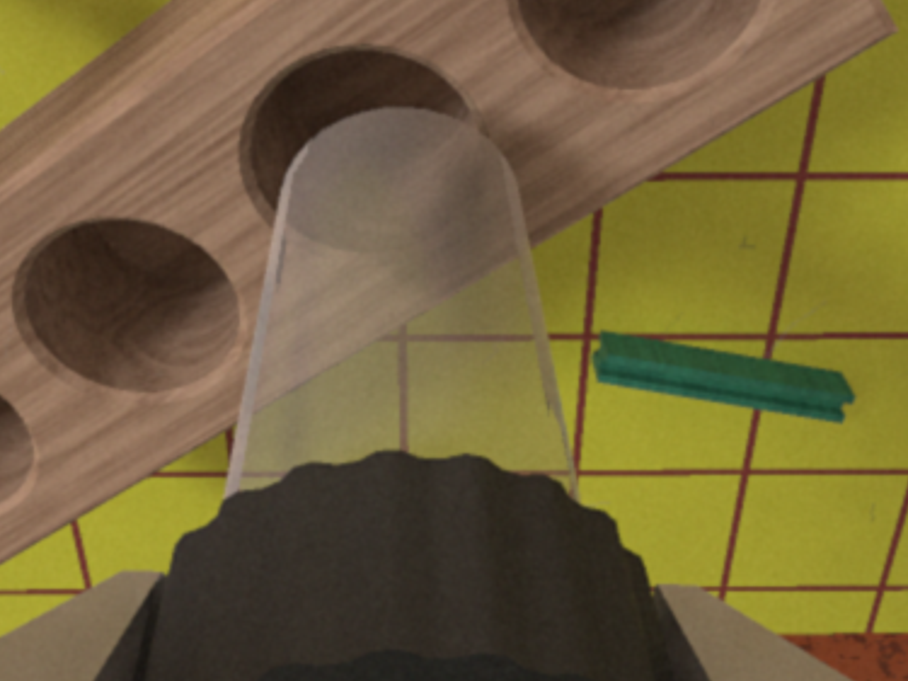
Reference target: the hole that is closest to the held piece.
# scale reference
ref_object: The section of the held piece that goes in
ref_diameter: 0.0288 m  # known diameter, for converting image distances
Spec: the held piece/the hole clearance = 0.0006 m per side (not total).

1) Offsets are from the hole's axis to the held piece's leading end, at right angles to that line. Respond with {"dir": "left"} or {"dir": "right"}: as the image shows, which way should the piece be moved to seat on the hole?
{"dir": "left"}
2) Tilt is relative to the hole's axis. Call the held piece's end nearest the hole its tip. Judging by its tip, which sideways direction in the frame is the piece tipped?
Left
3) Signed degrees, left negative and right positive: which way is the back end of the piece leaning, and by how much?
+2°
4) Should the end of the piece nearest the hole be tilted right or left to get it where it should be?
right
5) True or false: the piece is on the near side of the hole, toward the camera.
False
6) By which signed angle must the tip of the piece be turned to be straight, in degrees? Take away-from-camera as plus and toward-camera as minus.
+3°
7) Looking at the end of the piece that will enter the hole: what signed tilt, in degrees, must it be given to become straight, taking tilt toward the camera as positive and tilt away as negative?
-3°
